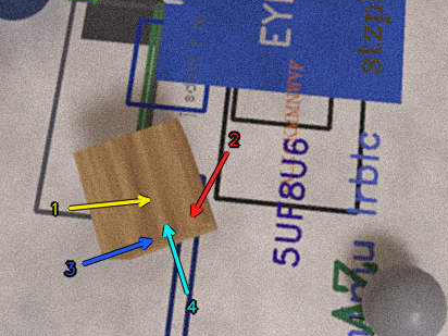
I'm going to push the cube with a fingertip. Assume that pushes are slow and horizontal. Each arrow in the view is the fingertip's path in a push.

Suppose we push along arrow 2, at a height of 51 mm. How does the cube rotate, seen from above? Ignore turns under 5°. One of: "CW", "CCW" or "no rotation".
CW
